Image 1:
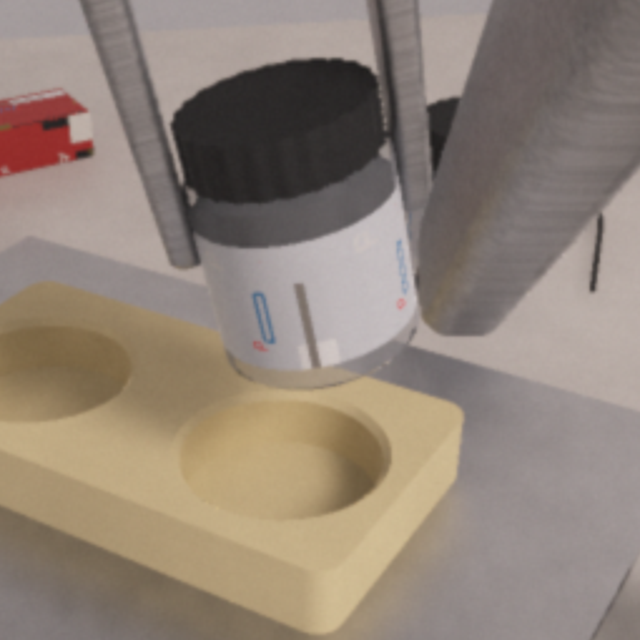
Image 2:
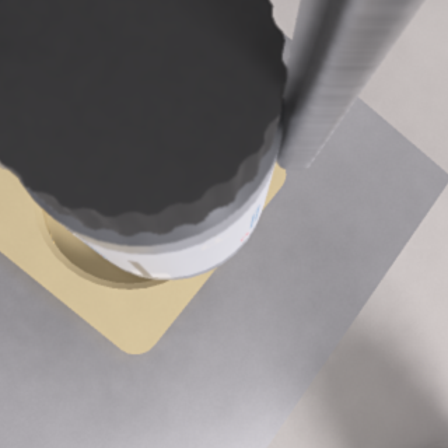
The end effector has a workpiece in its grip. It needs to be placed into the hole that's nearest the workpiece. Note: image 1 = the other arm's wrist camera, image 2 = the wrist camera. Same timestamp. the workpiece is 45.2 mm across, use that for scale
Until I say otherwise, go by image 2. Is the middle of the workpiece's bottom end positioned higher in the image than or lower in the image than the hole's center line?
lower
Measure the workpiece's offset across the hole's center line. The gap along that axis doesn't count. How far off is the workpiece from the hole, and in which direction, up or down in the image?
7 mm down
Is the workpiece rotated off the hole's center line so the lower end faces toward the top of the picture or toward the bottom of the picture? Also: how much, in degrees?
down, 1 deg
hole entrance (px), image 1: [280, 450]
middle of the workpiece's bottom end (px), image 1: [322, 338]
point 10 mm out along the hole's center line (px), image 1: [281, 417]
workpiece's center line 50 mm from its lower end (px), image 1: [279, 134]
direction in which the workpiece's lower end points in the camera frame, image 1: [0.22, 0.76, 0.61]
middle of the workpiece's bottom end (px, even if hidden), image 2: [170, 187]
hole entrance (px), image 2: [130, 197]
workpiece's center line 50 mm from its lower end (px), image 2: [137, 88]
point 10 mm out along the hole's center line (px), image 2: [131, 188]
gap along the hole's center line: 0.036 m
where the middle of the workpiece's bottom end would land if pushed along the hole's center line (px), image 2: [158, 220]
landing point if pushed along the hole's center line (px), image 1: [318, 463]
